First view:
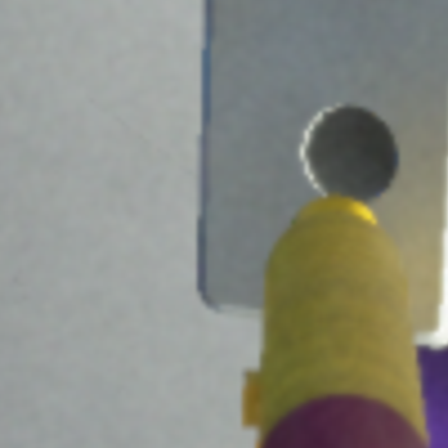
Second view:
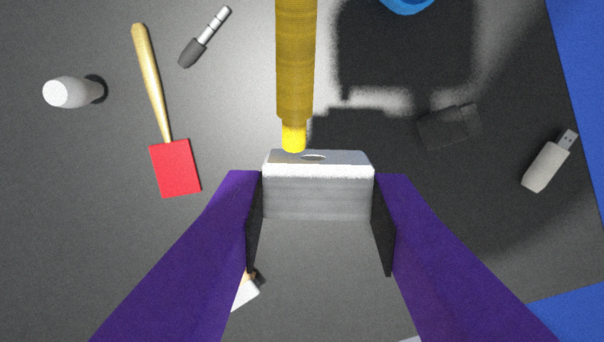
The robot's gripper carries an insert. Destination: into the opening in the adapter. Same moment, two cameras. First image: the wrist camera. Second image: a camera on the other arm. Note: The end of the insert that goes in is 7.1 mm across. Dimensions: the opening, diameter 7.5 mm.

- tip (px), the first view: [333, 239]
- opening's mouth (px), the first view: [350, 155]
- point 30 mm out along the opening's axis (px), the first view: [193, 247]
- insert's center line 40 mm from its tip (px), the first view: [340, 404]
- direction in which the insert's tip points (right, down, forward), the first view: [0.01, -0.35, 0.94]
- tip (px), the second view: [293, 146]
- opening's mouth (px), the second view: [313, 157]
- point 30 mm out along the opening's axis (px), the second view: [316, 53]
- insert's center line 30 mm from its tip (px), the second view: [295, 47]
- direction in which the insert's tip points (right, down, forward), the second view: [-0.02, 0.80, 0.60]
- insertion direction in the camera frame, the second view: [-0.02, 0.96, 0.27]
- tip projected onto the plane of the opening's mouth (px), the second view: [293, 157]
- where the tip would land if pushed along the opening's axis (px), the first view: [349, 229]
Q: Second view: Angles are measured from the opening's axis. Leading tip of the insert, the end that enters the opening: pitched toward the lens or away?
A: Away
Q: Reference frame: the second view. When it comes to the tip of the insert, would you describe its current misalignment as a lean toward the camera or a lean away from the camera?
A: Away
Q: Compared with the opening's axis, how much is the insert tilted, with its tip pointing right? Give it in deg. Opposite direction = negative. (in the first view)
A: -21
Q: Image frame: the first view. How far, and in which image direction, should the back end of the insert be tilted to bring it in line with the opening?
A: 21° to the left
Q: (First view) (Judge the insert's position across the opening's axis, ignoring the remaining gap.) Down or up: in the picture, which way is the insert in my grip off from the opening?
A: down
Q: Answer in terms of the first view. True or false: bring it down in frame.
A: False
